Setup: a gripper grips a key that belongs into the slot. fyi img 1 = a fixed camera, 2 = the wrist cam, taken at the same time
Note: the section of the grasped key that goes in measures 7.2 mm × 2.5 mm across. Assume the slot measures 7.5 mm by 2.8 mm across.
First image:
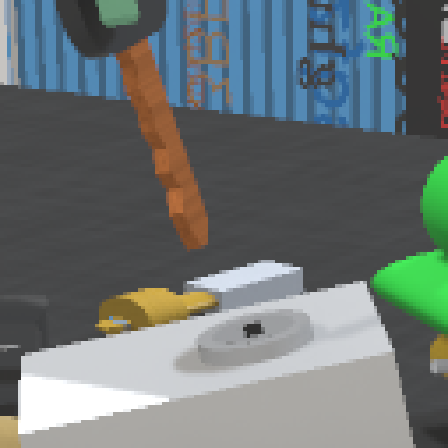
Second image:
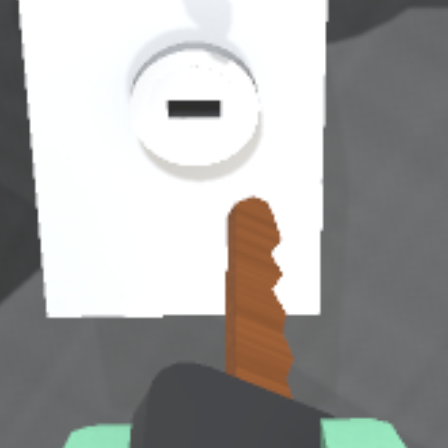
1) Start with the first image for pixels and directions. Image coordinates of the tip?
[197, 246]
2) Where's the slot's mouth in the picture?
[253, 329]
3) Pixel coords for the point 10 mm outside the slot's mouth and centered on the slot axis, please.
[239, 268]
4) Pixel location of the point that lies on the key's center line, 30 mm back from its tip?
[132, 55]
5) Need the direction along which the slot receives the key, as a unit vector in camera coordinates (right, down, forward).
[0.15, 0.91, 0.38]
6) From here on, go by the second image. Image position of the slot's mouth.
[194, 109]
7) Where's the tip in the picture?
[255, 205]
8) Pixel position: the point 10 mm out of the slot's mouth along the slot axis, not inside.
[194, 143]
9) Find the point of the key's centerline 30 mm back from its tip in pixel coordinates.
[262, 388]
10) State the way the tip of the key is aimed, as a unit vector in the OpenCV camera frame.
[0.04, -0.45, 0.89]
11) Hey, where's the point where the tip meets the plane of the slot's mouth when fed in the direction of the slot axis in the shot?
[249, 141]
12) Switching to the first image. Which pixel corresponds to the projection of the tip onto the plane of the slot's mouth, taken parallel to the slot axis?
[222, 350]
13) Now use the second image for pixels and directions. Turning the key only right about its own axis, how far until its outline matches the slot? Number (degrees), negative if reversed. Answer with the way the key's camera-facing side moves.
-28
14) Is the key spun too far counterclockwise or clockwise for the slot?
Clockwise
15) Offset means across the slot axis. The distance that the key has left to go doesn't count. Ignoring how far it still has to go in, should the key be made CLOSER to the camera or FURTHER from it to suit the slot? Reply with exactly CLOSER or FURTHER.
CLOSER
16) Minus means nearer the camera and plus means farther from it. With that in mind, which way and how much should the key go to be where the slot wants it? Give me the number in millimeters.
-6 mm
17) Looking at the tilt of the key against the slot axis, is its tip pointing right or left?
Right
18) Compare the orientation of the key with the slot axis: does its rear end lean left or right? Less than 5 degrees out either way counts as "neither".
neither
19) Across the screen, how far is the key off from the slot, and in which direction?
8 mm to the right
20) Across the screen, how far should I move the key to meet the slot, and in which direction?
8 mm to the left
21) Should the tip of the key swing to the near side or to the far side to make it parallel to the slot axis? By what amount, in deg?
Far side, 5 degrees
